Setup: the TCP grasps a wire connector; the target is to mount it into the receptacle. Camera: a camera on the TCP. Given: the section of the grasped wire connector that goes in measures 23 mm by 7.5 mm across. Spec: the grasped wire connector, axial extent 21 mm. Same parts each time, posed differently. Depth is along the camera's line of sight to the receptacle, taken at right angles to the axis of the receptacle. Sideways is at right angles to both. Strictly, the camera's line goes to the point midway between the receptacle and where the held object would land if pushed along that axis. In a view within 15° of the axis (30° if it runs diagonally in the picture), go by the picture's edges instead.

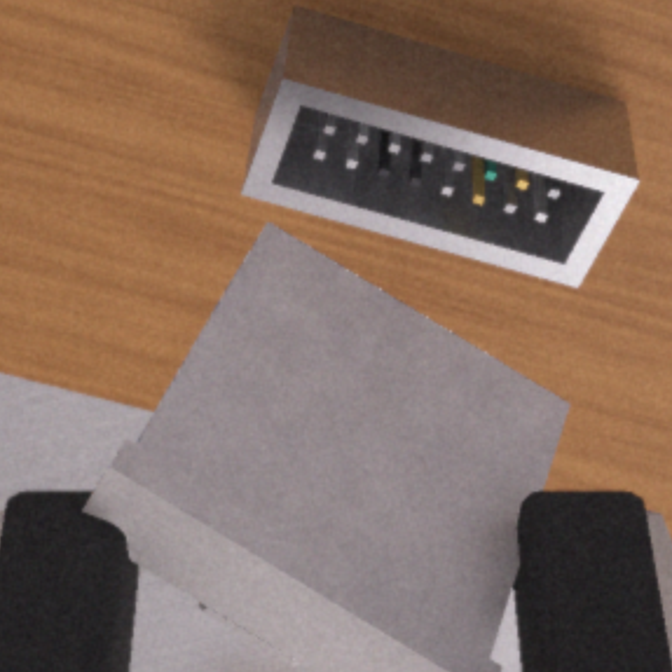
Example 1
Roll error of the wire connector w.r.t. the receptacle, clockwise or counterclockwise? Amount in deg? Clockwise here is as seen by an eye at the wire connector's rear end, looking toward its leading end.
Clockwise, 7 deg
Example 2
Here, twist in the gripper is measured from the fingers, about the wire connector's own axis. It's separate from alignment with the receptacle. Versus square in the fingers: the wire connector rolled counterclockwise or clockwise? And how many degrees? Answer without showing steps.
Clockwise, 23 deg
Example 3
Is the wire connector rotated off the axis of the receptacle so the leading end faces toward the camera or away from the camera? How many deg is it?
Toward, 3 deg

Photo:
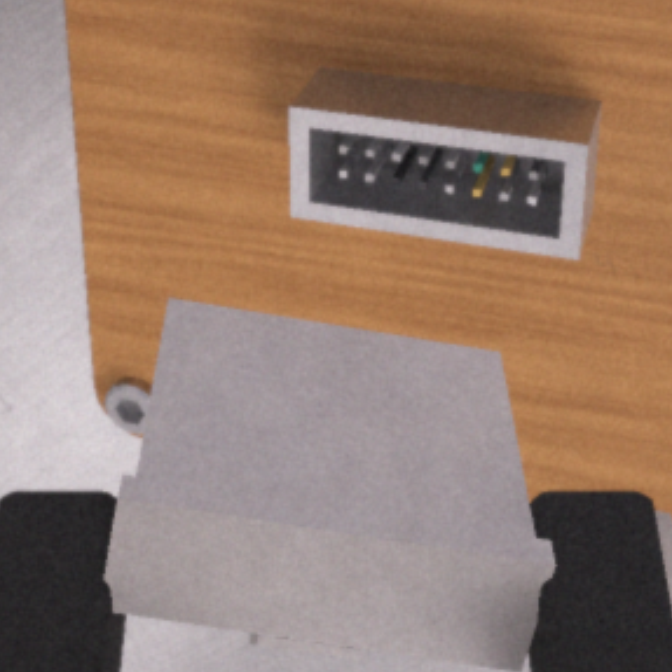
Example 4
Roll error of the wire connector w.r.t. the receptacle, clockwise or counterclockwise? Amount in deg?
Clockwise, 11 deg
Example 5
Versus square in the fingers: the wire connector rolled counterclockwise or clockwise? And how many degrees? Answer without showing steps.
Clockwise, 11 deg
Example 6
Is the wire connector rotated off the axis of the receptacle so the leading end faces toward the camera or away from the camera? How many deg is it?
Away, 7 deg

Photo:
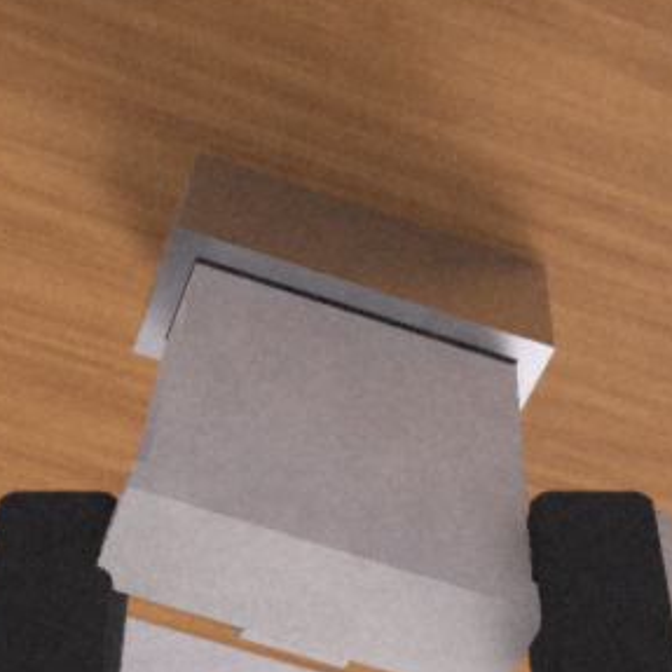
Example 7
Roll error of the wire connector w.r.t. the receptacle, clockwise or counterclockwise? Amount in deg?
0 deg
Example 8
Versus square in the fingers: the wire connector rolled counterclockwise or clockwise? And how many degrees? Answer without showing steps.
Clockwise, 19 deg
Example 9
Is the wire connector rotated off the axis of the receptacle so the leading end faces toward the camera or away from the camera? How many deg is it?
0 deg
